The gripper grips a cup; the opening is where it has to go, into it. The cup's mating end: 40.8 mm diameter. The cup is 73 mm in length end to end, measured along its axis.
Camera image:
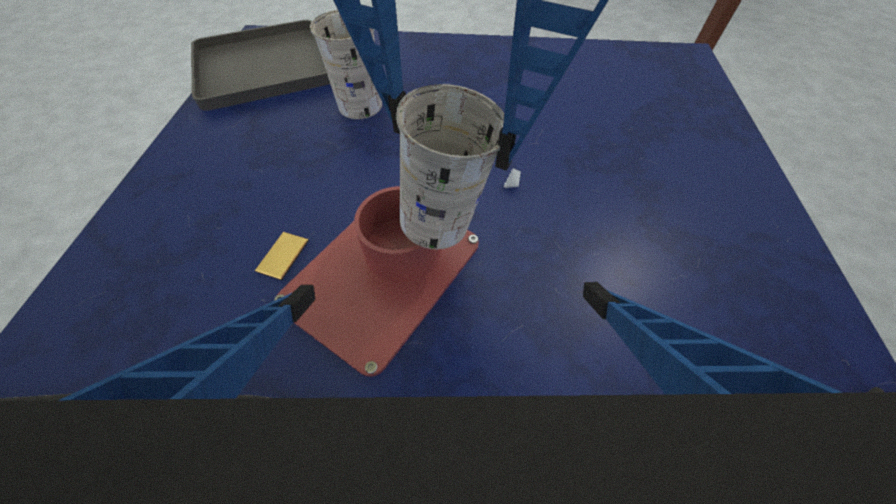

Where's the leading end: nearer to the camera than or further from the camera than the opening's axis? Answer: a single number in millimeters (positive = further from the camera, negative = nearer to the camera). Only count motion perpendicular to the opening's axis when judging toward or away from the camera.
-8.2

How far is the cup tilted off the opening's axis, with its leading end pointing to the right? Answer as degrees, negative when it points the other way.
-8.6

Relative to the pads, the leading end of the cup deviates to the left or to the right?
left

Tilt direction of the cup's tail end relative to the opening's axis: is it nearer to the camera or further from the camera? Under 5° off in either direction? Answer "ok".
ok

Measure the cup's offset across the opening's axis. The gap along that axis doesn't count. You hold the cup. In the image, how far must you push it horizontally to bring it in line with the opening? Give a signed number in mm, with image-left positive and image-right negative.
+21.7 mm

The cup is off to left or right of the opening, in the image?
Right

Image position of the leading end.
x=434, y=221

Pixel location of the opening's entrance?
x=397, y=217

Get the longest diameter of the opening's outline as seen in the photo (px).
78 px

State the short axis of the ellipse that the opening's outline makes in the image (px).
59 px

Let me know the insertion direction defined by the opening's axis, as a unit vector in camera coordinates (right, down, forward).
[0.00, 0.56, 0.83]

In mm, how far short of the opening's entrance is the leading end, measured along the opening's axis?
3.2 mm

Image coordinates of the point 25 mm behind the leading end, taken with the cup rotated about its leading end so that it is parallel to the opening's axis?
x=432, y=192

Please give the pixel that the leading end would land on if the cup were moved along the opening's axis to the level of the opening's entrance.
x=434, y=224

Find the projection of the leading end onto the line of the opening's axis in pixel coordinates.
x=397, y=214
